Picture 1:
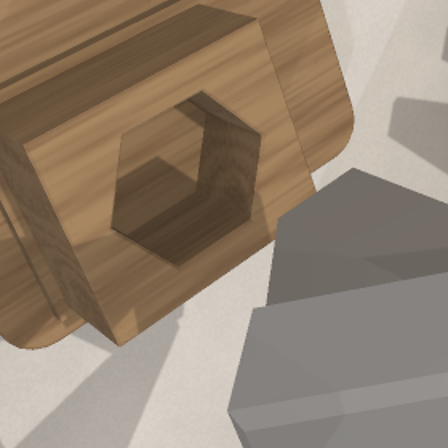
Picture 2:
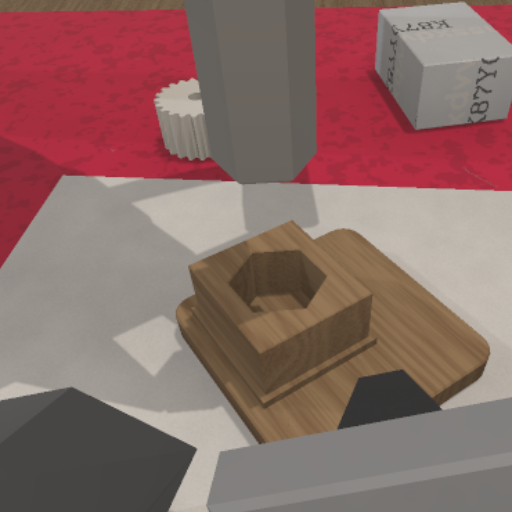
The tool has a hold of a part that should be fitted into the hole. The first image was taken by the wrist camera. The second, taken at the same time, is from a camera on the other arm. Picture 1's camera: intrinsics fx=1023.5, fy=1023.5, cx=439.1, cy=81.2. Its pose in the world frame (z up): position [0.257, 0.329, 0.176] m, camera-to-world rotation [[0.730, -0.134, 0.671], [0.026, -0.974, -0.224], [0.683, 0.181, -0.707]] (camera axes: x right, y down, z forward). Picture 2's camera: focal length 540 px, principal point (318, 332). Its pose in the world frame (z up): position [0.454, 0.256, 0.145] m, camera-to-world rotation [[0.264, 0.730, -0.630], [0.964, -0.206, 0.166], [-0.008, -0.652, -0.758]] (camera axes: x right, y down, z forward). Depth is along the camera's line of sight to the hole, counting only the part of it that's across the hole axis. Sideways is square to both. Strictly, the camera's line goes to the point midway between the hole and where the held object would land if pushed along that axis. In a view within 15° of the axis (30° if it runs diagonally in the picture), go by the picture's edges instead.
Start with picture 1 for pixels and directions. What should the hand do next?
It's lined up and straight, so push it straight in.
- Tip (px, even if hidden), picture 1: (333, 256)
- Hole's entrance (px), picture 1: (191, 180)
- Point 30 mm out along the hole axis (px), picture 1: (299, 232)
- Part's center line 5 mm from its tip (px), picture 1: (356, 268)
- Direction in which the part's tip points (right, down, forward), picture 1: [-0.68, -0.18, 0.71]
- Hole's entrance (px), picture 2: (277, 278)
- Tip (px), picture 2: (264, 160)
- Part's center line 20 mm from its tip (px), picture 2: (257, 77)
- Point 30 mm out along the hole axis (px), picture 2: (270, 193)
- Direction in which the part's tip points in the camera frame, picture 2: [0.01, 0.65, 0.76]
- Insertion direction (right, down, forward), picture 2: [0.01, 0.65, 0.76]
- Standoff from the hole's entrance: 39 mm
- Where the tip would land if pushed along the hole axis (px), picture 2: (275, 276)
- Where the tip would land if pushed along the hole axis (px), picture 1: (186, 184)
